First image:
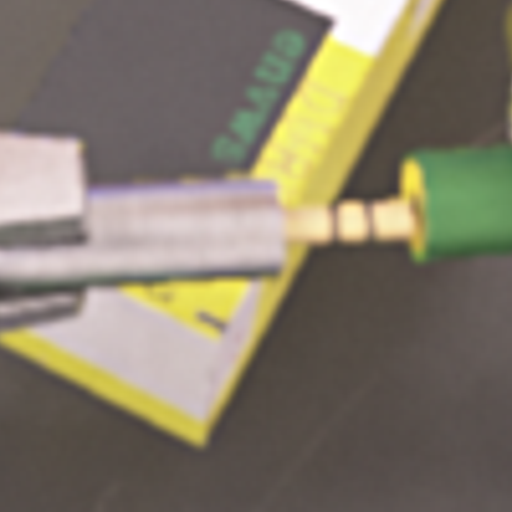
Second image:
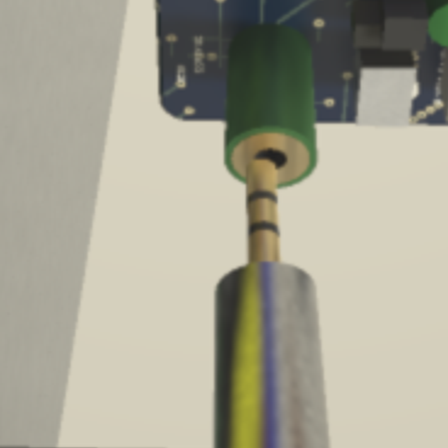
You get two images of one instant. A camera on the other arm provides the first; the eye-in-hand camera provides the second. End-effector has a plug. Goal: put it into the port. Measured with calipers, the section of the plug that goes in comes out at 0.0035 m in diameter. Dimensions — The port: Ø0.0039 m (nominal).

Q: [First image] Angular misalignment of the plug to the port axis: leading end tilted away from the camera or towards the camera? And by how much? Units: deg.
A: away, 2°
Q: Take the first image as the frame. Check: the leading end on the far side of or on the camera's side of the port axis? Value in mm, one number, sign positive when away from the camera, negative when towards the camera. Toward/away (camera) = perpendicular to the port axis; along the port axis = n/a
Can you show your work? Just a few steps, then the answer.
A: The first image: leading end at (412, 219), port at (414, 206)
The second image: leading end at (260, 165), port at (270, 158)
Let g be the gap along the axis, d the offset away from the first image's camera, and s the offset downward in the first image
s ≈ 1.3 mm
In the first image it looks 0.3 mm out along the axis: 0.98 g + 0.19 d = 0.3
In the second image it looks -1.2 mm across the axis (right is positive): -0.9 d - 0.44 s = -1.2
Solving: g = 0.2 mm, d = 0.7 mm
=> 0.7
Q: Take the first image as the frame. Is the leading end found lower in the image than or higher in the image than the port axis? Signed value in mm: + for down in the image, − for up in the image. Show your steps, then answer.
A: Leading end at (412, 219), port at (414, 206)
Gap along the axis ≈ 0.2 mm
Pushed straight in, it lands at (414, 219)
Its miss has a component of 12.6 px down in the image
Scale that way ≈ 9.97 px/mm
Offset = 12.6 / 9.97 = 1.3 mm
=> 1.3
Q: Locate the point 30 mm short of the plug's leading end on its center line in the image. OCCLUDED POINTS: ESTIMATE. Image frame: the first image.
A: (117, 235)
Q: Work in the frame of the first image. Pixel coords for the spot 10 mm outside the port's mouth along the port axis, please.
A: (316, 213)
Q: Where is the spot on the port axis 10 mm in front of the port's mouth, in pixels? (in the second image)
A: (271, 245)
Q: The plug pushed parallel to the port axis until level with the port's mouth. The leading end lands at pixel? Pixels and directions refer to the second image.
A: (260, 163)
